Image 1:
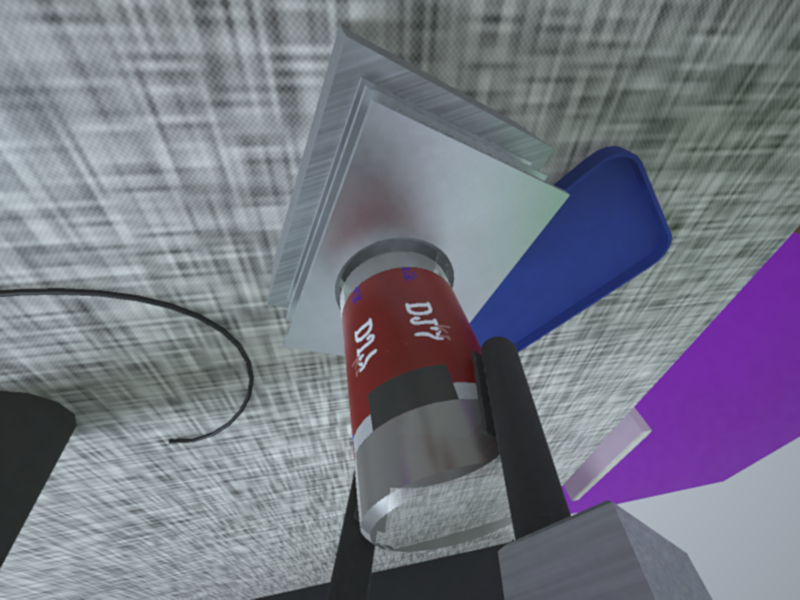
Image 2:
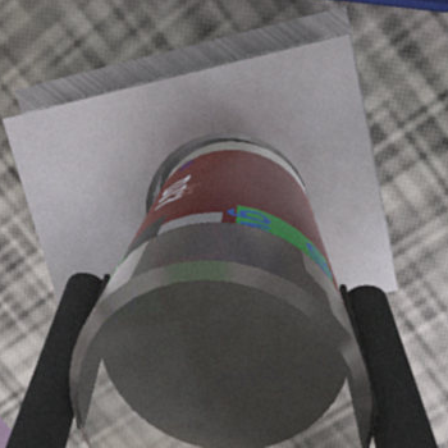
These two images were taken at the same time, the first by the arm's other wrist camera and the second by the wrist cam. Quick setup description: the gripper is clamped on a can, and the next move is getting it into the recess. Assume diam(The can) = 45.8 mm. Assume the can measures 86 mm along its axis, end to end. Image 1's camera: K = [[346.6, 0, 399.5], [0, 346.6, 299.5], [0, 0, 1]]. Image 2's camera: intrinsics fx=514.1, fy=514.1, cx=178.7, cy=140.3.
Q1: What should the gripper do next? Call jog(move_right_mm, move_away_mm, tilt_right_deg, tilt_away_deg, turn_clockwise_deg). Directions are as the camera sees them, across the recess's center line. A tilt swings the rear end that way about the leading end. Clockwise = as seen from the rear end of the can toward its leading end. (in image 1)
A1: jog(1.2, -1.9, -1, 3, 0)
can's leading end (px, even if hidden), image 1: [394, 295]
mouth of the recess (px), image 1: [395, 289]
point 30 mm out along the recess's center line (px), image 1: [410, 342]
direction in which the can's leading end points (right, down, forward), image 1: [-0.19, -0.63, 0.76]
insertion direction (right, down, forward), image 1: [-0.18, -0.67, 0.72]
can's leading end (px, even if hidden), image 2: [233, 212]
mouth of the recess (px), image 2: [226, 212]
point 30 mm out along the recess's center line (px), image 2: [225, 250]
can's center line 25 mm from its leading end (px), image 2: [230, 244]
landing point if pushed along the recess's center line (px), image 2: [233, 211]
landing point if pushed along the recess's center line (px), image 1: [394, 293]

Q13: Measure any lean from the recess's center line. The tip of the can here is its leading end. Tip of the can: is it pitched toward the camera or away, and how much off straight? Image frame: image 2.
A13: Toward, 2°

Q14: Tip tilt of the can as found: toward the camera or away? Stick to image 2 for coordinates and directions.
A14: As found, the tip is tilted 2° toward the camera.
